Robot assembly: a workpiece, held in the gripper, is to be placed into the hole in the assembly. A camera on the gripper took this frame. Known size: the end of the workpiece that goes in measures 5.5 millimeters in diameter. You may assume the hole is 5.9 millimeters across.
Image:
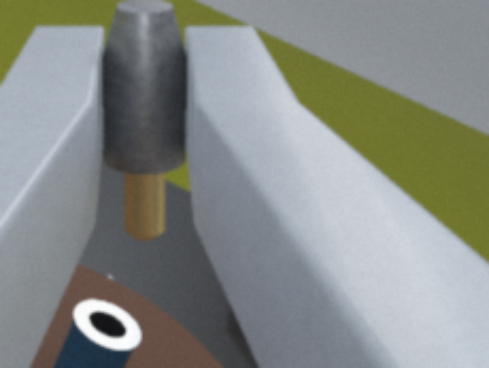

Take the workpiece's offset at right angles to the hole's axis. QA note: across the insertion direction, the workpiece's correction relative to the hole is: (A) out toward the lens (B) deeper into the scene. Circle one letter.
A

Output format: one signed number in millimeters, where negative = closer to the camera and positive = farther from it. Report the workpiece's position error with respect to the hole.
2.0

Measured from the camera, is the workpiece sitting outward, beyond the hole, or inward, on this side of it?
Outward

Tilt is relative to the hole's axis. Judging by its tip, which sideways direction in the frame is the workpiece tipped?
Right
